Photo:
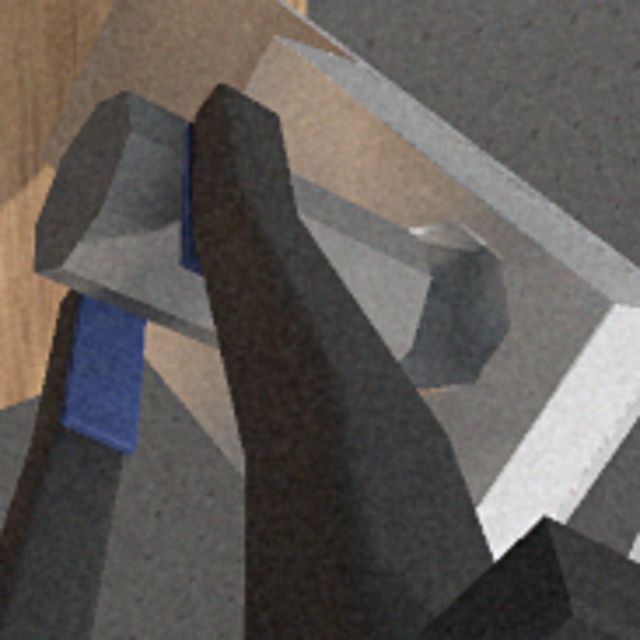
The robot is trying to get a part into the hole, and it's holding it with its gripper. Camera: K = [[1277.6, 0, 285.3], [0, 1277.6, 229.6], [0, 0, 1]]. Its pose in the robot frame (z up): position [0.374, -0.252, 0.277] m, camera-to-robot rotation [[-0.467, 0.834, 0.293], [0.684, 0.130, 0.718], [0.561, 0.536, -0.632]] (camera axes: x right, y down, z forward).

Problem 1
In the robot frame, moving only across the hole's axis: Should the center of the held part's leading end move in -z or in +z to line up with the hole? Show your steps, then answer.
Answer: Move down in the image ≈ -2.8 mm, along [0.87, 0.00, 0.49]
Move away from the camera ≈ 4.7 mm, along [0.49, 0.00, -0.87]
z: -2.8 × 0.49 + 4.7 × -0.87 = -5.5 mm
Final answer: -z

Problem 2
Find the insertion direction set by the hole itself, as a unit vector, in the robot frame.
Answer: [0.00, 1.00, 0.00]

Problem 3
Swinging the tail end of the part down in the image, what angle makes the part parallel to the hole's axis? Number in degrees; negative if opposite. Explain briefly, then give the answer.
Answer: Leading end at (371, 315)
50 mm back along its center line: (100, 191)
If it were straight, that would be at (133, 284)
The difference has a component of 90.4 px up in the image
At about 7.17 px/mm, that's 90.4 / 7.17 = 12.6 mm
Its tail end leans asin(12.6 / 50) = 15° that way, so its leading end points down in the image
Final answer: +15

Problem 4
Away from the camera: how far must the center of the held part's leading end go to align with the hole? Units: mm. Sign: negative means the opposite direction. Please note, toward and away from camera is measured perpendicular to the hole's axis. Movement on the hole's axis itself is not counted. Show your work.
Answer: Leading end at (371, 315), hole at (435, 307)
Gap along the axis ≈ 22.9 mm
Pushed straight in, it lands at (454, 325)
Its miss has a component of 21.4 px toward the camera
Scale that way ≈ 4.6 px/mm
Offset = 21.4 / 4.6 = 4.7 mm
Final answer: +4.7

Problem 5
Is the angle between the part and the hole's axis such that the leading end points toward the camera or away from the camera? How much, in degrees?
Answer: toward, 19°
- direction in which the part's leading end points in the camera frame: [0.81, 0.39, 0.43]
